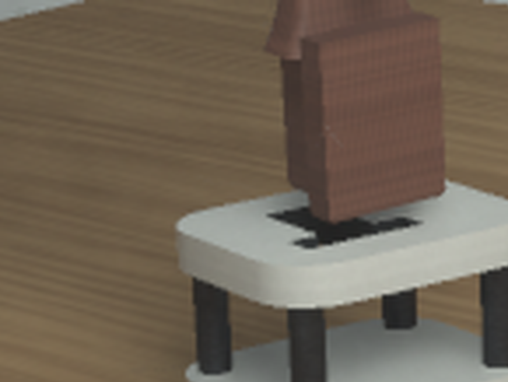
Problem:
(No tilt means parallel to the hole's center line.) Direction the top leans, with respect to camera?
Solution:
Toward the camera.
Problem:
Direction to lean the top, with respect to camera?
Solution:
Away from the camera.
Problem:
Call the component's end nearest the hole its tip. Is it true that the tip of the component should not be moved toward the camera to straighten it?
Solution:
No
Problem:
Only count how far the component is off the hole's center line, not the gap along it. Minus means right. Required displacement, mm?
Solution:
3.3 mm
